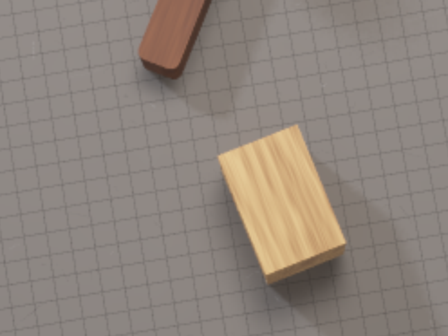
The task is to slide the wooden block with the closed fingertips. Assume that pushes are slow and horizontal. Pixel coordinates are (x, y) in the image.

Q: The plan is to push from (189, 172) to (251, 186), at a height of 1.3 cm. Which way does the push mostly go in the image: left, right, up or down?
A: right

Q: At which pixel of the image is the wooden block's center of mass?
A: (282, 206)

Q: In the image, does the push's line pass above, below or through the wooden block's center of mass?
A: Above it

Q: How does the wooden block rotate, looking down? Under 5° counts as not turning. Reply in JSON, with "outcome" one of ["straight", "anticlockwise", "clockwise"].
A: {"outcome": "clockwise"}
